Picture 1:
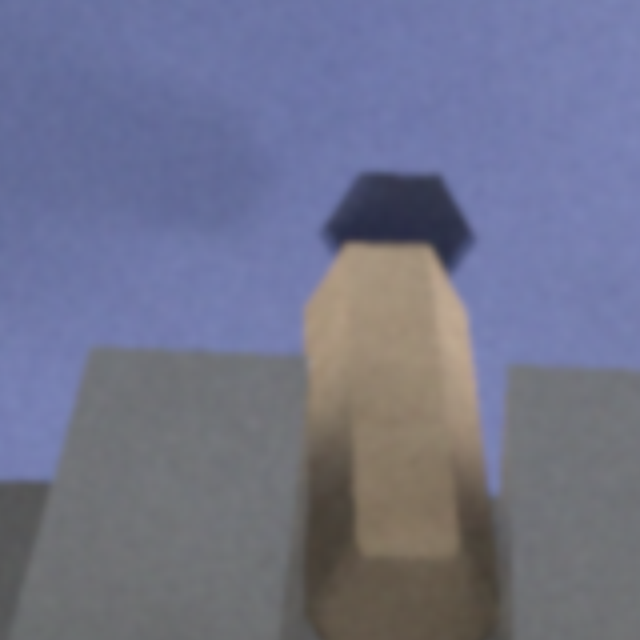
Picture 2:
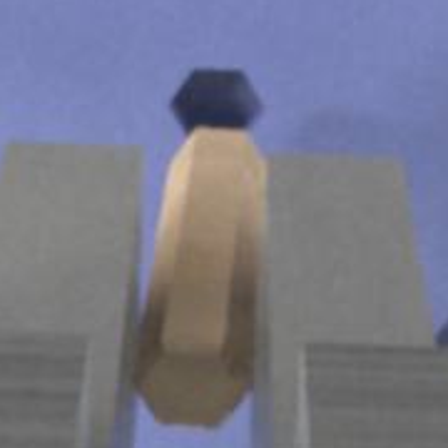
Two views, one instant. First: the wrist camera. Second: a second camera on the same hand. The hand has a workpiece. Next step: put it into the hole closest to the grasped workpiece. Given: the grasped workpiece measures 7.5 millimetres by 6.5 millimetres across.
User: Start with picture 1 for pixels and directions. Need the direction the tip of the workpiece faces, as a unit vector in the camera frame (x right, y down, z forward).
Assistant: [-0.07, -0.45, 0.89]

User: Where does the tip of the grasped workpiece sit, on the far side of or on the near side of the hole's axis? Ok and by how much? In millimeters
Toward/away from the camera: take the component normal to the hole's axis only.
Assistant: 0.4 mm to the near side

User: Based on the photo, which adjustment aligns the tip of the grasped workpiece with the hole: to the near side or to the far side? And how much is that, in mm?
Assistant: 0.4 mm to the far side

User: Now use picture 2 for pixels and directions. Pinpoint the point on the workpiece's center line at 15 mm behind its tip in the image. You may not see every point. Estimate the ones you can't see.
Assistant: (205, 273)

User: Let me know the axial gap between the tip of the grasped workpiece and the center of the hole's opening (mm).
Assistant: 8.8

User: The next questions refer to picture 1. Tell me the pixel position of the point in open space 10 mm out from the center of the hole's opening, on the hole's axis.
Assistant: (396, 326)

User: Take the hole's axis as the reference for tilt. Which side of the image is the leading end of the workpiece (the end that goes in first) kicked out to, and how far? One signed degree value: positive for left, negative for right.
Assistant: 2°

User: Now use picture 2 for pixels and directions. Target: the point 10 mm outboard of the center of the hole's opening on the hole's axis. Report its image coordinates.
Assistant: (212, 166)

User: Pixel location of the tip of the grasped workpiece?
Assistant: (220, 164)

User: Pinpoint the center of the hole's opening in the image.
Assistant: (216, 107)

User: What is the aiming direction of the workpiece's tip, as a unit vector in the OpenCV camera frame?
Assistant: [0.04, -0.50, 0.86]

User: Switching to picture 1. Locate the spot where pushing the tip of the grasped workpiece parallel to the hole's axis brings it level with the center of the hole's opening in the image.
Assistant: (387, 228)

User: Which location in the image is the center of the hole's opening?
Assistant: (398, 236)

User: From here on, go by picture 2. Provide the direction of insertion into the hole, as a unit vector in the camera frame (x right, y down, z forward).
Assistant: [0.00, -0.49, 0.87]

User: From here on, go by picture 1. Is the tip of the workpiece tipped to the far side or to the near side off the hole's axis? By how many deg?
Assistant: 1 degree to the far side

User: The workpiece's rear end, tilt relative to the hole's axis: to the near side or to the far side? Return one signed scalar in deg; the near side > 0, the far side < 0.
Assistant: 1

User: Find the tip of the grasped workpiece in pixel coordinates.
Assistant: (384, 305)

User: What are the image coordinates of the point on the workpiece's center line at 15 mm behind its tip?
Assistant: (394, 457)

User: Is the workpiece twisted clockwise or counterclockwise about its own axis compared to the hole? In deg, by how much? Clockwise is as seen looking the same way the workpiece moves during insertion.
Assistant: 0 degrees

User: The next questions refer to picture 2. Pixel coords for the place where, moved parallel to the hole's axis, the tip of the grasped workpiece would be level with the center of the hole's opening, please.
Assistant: (223, 112)

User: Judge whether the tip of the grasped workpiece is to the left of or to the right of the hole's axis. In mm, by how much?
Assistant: 0.5 mm right
